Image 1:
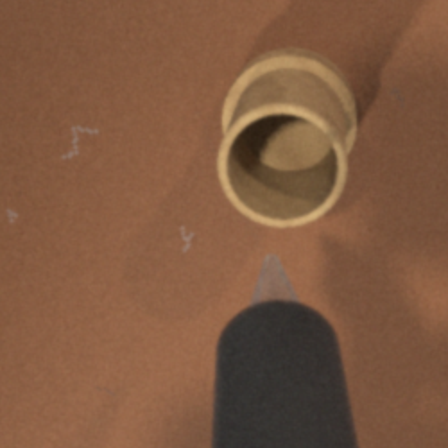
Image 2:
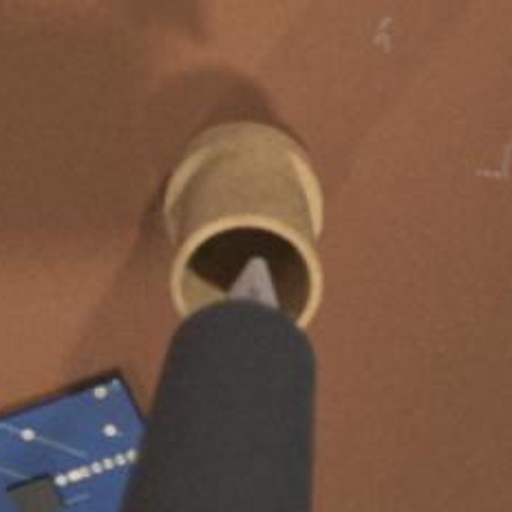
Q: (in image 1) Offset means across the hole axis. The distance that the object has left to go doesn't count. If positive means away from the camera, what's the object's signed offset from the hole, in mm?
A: +9 mm
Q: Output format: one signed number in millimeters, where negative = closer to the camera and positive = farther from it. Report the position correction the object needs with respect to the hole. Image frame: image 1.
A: -9
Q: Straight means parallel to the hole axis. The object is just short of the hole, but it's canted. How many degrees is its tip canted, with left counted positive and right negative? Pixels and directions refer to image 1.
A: +5°
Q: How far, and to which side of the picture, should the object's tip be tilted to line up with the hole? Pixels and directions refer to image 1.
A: 5° to the right
